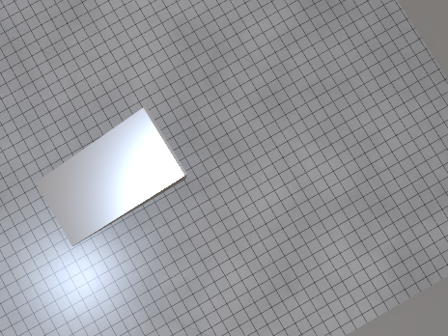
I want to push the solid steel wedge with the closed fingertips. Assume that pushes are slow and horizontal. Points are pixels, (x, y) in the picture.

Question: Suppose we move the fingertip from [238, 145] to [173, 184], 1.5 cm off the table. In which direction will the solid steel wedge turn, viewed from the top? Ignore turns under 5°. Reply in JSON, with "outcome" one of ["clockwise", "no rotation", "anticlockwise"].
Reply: {"outcome": "clockwise"}
